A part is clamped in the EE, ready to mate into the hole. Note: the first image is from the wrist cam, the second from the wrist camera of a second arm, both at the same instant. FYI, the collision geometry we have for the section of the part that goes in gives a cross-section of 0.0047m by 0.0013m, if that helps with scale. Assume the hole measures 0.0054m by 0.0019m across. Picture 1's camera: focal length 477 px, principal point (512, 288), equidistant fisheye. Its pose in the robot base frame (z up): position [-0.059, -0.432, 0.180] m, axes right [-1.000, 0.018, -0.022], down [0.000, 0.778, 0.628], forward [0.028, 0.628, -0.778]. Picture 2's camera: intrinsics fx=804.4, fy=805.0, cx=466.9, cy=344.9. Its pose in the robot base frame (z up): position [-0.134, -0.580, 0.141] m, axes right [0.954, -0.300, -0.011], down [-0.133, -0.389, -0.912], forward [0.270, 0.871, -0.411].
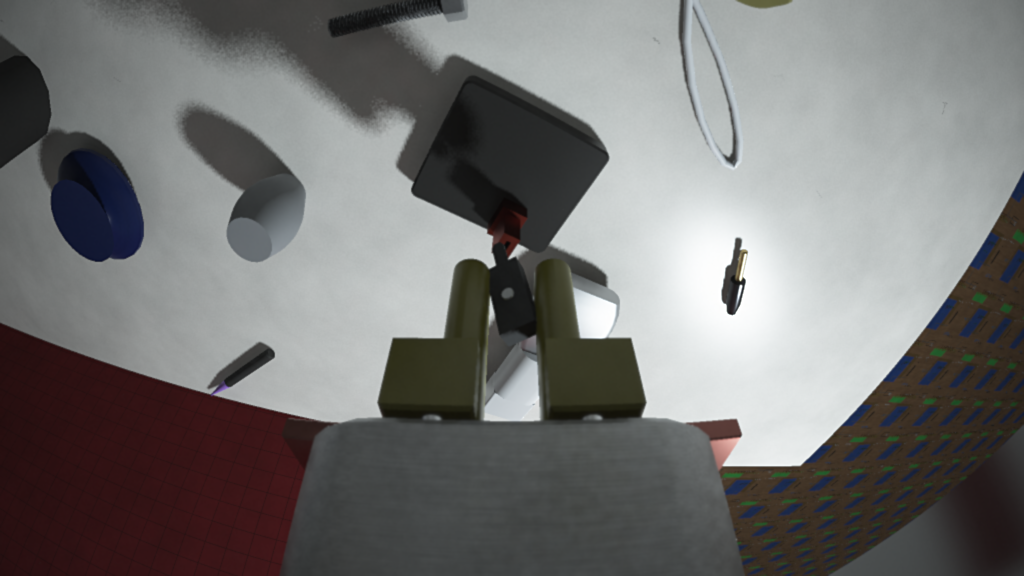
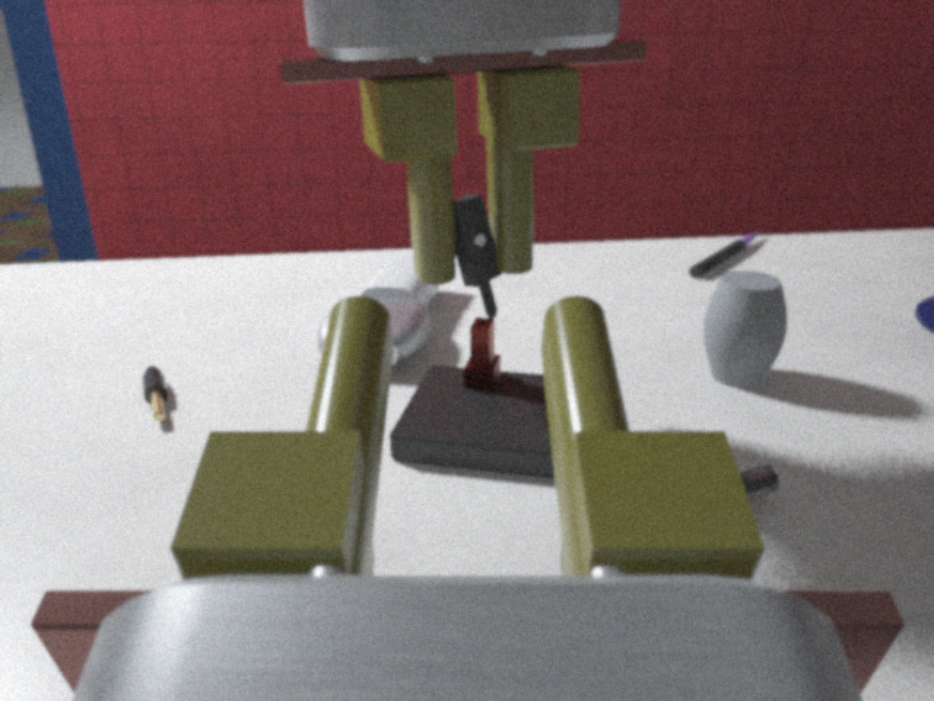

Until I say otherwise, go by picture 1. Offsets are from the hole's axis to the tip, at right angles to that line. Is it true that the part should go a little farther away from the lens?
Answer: Yes
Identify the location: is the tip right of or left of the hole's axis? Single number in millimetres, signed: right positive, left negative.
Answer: -3.2
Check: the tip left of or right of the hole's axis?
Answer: left
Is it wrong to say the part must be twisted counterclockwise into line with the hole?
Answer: No
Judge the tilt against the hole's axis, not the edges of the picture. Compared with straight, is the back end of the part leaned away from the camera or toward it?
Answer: Away from the camera
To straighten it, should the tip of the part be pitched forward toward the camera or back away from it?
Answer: The tip should be pitched back away from the camera.
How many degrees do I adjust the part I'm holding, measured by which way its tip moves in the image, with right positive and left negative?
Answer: 13°
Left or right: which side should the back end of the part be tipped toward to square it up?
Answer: Left
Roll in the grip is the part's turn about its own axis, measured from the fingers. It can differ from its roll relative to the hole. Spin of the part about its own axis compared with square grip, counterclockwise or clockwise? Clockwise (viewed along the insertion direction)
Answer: counterclockwise
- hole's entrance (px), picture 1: (505, 246)
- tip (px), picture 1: (497, 243)
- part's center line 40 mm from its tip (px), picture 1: (520, 327)
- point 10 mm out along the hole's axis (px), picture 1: (504, 262)
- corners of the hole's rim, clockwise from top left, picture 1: (506, 240), (511, 242), (504, 253), (500, 251)
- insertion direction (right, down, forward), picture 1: [0.02, -0.63, 0.78]
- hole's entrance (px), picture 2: (482, 322)
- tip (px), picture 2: (493, 317)
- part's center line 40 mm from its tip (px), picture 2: (463, 206)
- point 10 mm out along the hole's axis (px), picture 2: (482, 296)
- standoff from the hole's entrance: 2.8 mm
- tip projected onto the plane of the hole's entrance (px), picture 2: (493, 325)
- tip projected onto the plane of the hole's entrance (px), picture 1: (497, 239)
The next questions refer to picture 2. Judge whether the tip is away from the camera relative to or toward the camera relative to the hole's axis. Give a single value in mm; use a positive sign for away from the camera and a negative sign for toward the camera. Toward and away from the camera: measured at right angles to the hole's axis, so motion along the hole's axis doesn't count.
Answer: -2.1
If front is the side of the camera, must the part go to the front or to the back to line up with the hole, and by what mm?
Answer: To the back, 2.1 mm.
